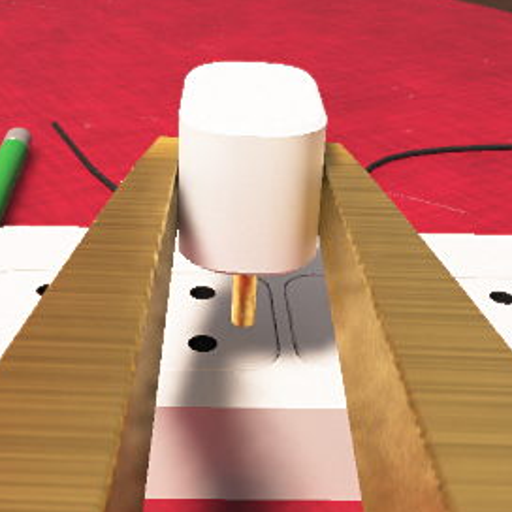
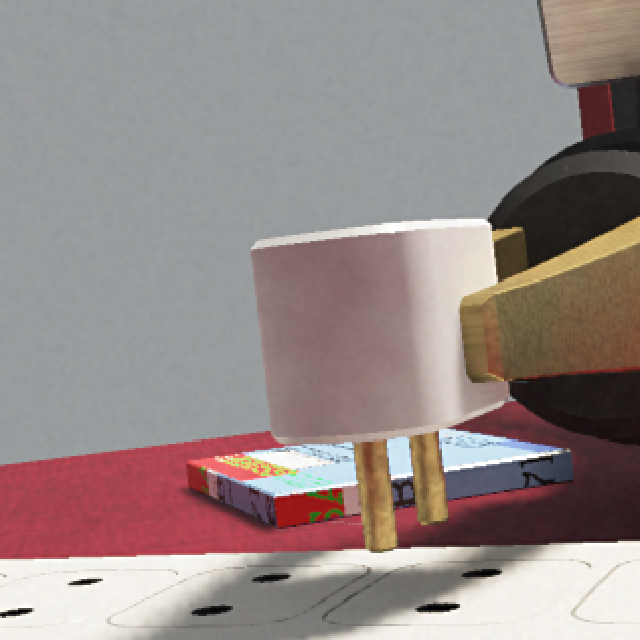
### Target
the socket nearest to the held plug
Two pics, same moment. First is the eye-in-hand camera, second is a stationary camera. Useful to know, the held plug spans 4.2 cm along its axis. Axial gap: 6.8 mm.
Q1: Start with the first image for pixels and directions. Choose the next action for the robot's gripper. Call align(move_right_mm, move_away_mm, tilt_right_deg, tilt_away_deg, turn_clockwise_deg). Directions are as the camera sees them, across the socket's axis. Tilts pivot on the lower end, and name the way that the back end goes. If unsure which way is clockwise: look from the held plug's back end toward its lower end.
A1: align(-7.8, 3.0, 0, 0, -2)
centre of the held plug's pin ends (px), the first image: (242, 296)
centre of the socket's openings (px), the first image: (202, 316)
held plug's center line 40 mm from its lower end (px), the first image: (251, 100)
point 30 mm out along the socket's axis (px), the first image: (206, 179)
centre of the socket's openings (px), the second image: (461, 589)
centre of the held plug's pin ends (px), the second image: (408, 535)
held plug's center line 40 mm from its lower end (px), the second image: (375, 242)
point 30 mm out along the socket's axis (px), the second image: (435, 363)
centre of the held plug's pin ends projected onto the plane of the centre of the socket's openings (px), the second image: (414, 585)
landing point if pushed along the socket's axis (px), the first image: (241, 326)
